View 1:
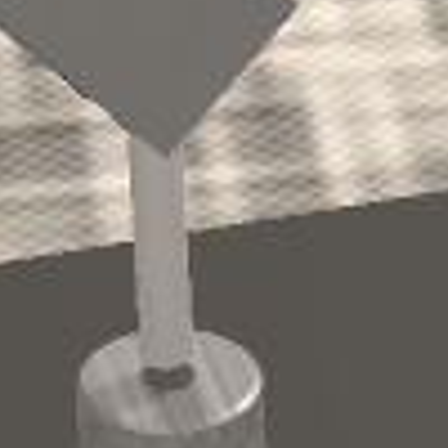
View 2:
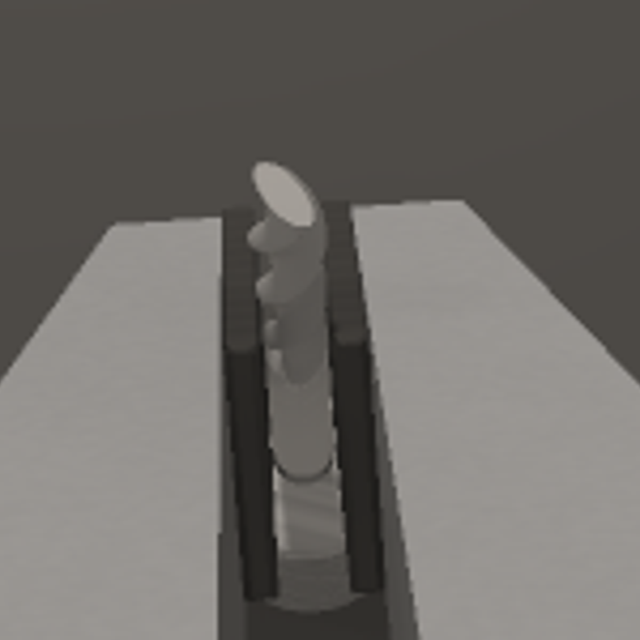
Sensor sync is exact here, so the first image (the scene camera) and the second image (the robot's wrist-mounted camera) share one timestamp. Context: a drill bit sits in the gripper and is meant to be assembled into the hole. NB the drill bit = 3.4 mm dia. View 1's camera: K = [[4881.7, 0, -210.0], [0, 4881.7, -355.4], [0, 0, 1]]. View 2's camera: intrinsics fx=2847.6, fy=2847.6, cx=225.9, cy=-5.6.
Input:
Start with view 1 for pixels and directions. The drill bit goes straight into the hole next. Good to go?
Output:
Yes. It's lined up and straight, so guide it straight in.
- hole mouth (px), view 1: (167, 375)
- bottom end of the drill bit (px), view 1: (167, 358)
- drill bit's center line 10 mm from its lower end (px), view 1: (159, 224)
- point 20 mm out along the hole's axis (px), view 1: (151, 104)
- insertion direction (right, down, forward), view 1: [0.08, 0.91, 0.41]
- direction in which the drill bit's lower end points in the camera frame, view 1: [0.08, 0.91, 0.41]
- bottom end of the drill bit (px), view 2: (303, 448)
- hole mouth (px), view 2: (303, 453)
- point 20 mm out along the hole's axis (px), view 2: (297, 370)
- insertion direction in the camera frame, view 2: [0.04, 0.36, 0.93]
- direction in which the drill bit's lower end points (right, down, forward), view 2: [0.04, 0.36, 0.93]
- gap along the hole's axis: 1 mm
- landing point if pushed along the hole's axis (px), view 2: (303, 453)
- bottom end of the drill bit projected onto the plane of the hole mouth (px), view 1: (168, 375)
